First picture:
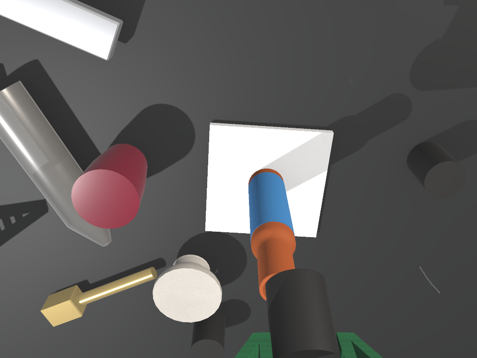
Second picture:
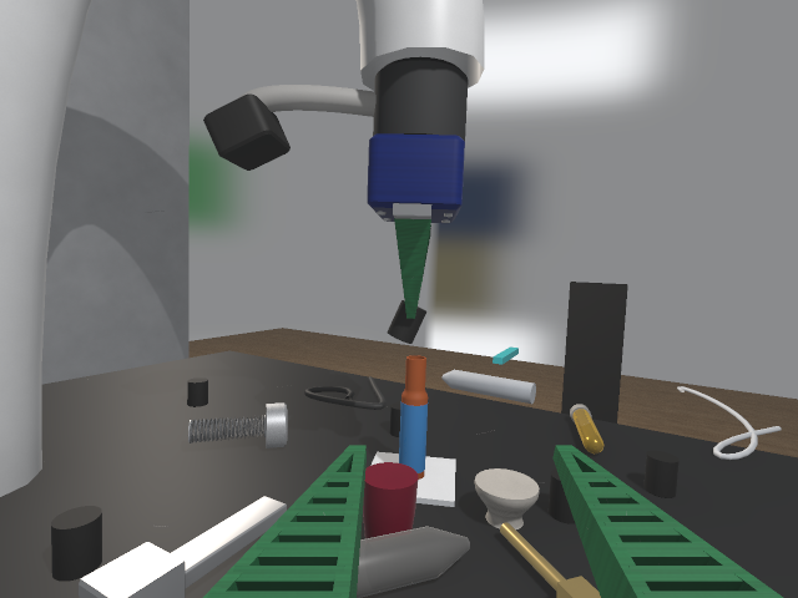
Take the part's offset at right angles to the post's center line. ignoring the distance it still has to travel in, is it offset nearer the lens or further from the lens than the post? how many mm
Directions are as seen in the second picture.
further from the lens, 4 mm

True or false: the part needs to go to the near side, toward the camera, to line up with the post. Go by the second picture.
True

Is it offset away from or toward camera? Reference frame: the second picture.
Away

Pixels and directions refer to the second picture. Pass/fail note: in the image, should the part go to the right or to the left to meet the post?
To the right

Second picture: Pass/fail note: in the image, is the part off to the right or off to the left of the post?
Off to the left

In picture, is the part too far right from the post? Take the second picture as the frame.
No

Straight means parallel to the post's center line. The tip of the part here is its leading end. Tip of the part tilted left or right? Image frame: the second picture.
Left

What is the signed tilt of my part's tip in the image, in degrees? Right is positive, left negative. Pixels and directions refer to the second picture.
-22°
